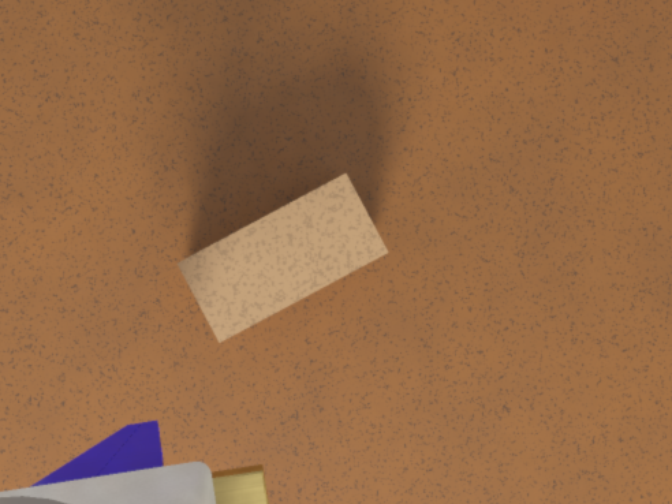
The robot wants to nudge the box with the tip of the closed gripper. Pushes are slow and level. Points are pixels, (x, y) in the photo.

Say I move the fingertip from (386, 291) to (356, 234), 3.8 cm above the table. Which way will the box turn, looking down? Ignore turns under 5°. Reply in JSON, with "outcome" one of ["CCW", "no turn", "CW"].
{"outcome": "CCW"}
